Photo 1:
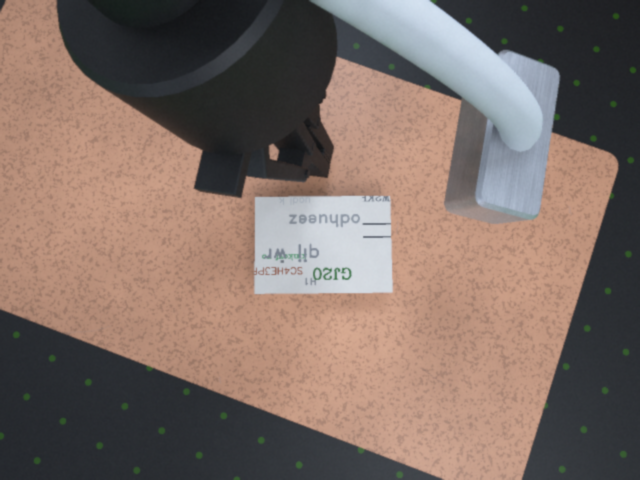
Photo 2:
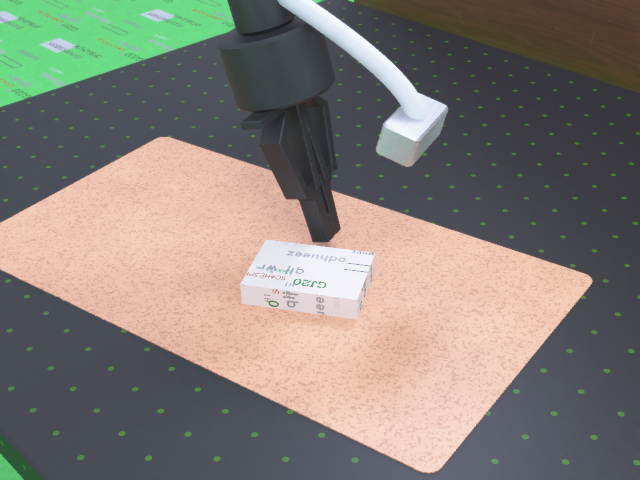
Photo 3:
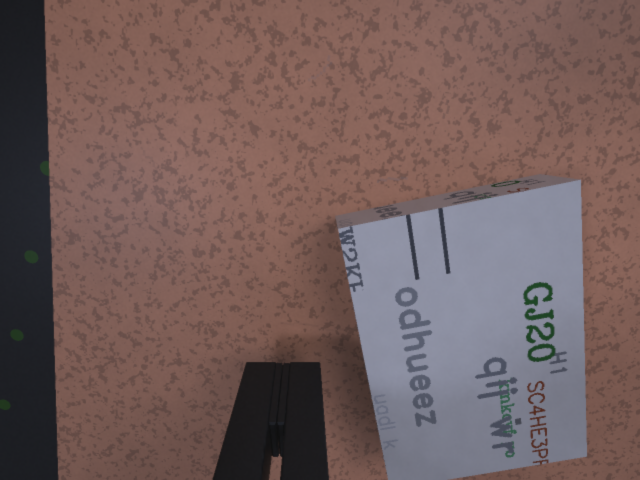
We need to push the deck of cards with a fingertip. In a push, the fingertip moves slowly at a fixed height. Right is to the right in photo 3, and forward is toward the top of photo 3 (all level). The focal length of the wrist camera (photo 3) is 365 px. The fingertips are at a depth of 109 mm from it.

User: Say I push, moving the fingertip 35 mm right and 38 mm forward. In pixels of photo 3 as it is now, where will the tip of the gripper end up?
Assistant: (410, 257)

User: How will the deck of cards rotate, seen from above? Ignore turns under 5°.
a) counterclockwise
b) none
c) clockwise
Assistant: c
